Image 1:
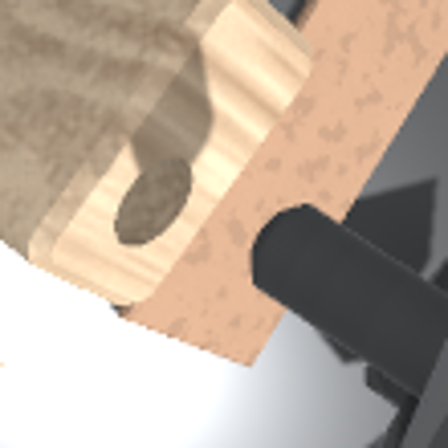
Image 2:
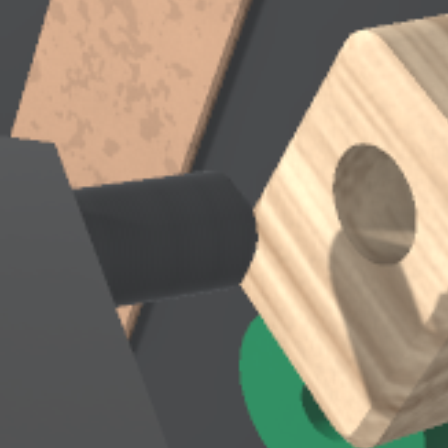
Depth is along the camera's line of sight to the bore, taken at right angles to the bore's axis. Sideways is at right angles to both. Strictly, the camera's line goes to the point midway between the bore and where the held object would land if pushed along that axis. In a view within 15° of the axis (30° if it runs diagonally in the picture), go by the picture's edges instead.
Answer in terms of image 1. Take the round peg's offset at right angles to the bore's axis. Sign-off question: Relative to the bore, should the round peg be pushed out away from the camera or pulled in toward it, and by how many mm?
In toward the camera, 4 mm
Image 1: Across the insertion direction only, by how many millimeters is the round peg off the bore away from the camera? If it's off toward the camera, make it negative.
+4 mm
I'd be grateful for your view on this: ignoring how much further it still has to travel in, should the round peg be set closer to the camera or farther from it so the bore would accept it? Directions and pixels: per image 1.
closer
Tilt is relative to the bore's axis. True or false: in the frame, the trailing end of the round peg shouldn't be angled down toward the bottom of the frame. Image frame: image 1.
False
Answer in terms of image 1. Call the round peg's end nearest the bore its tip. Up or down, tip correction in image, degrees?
Up 3°
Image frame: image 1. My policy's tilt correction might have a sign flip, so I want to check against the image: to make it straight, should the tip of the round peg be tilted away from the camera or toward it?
The tip should be tilted away from the camera.
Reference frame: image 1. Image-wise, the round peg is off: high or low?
High
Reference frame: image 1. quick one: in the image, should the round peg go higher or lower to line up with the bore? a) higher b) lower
b
